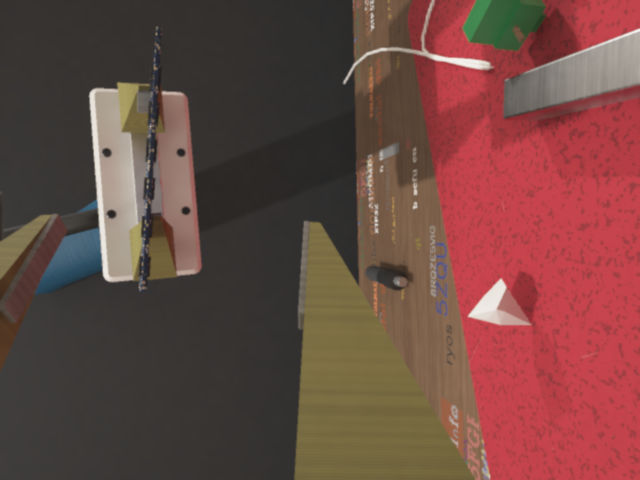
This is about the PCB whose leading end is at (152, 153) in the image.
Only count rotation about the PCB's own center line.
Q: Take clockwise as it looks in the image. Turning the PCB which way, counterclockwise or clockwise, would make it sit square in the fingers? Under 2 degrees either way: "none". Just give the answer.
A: counterclockwise
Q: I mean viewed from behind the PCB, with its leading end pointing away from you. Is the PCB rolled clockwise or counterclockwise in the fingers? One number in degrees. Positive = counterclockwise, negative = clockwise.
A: 7
